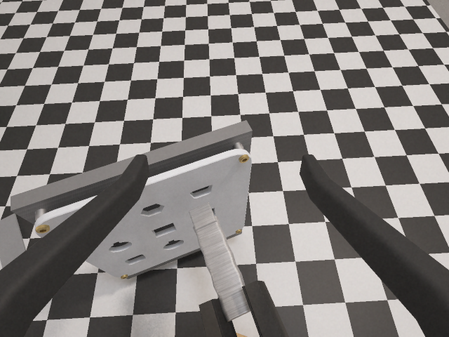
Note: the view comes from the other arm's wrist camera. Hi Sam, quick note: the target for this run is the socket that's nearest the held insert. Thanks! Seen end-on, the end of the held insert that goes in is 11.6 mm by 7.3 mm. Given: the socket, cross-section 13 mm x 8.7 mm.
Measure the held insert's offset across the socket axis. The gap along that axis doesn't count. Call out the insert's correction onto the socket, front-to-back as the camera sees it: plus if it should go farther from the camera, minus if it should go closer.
+4.3 mm
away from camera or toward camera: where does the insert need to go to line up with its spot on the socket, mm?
away from camera, 4.3 mm
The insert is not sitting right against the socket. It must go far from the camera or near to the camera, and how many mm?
Far from the camera, by 4.3 mm.
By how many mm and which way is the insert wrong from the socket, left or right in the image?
4.2 mm left
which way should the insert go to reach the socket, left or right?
right
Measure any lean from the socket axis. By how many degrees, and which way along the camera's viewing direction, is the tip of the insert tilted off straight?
3° away from the camera
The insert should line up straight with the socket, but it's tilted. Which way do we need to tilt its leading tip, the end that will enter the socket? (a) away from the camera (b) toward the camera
b
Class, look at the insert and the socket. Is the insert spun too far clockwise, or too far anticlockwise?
anticlockwise
